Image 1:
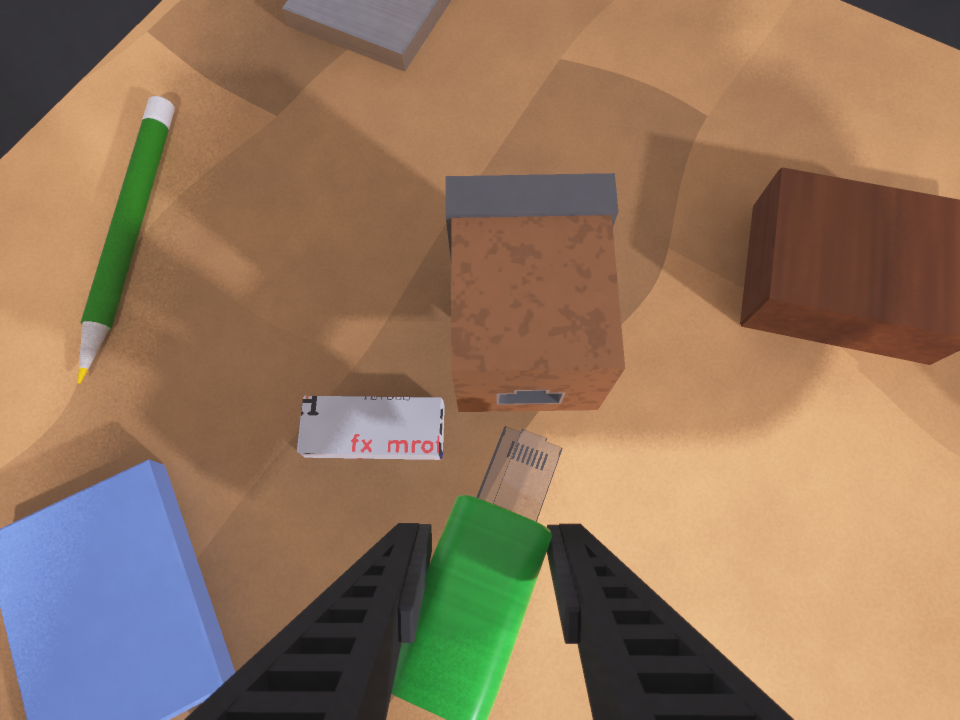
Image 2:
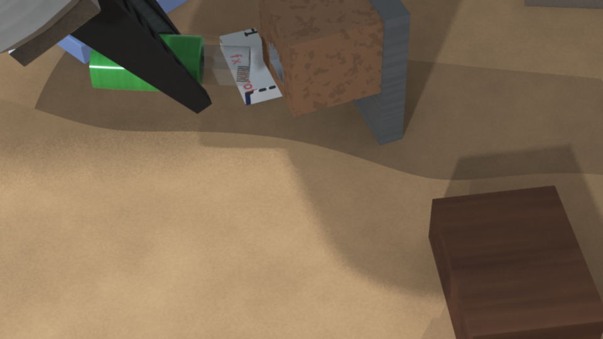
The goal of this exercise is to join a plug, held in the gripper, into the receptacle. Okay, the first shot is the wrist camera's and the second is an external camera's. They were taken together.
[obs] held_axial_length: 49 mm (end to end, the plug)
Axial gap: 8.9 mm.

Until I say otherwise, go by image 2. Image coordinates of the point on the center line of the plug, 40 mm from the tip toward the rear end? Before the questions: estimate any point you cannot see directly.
[123, 61]
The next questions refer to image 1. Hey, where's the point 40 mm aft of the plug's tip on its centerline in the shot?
[452, 653]
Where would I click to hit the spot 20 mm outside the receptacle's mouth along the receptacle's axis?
[533, 500]
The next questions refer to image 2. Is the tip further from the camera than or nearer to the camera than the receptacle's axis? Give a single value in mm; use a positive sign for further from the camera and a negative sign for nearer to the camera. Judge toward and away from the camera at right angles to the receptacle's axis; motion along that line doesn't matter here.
-1.3
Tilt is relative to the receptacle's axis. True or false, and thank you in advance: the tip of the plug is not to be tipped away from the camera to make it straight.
False
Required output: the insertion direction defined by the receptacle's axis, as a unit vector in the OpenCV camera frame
[0.94, -0.28, 0.22]
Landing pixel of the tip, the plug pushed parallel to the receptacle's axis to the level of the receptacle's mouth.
[276, 59]
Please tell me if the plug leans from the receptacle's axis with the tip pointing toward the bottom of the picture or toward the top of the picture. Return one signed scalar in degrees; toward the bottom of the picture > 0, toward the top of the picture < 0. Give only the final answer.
17
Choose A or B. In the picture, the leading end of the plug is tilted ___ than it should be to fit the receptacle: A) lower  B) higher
A
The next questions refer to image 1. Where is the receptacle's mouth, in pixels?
[529, 398]
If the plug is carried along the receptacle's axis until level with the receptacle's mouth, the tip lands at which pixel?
[530, 396]
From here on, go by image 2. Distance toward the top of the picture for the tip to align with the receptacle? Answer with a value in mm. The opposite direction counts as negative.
-1.4
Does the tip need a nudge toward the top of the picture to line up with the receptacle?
no
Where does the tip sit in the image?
[249, 66]
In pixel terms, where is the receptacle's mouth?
[276, 63]
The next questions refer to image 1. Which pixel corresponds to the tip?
[532, 440]
